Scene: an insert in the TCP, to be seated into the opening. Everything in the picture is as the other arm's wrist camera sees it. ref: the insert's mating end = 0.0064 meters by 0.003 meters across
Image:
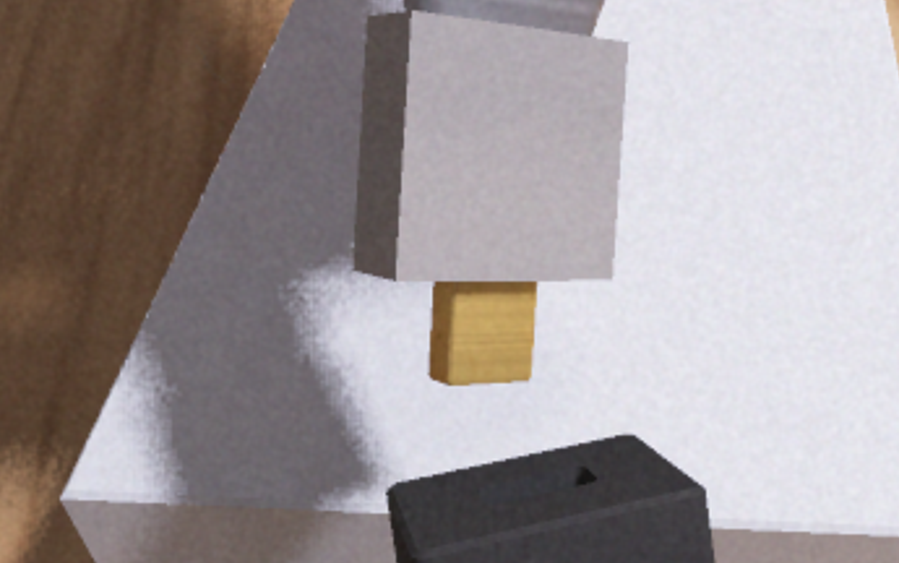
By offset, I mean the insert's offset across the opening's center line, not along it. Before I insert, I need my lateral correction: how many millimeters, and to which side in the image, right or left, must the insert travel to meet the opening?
2.6 mm, right

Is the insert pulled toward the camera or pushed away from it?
pushed

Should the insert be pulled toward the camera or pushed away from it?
pulled

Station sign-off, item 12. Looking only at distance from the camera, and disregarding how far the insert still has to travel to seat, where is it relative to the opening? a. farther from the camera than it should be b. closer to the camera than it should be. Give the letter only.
a

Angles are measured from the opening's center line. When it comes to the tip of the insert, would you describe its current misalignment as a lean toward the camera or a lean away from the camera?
Toward

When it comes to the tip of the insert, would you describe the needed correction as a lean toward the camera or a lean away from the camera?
Away

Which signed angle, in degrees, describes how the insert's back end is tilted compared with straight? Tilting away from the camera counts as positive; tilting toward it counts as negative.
+2.3°

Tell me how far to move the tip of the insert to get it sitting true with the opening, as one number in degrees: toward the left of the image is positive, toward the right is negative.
-11.7°

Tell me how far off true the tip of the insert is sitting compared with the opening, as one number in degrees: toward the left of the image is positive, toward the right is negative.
11.7°
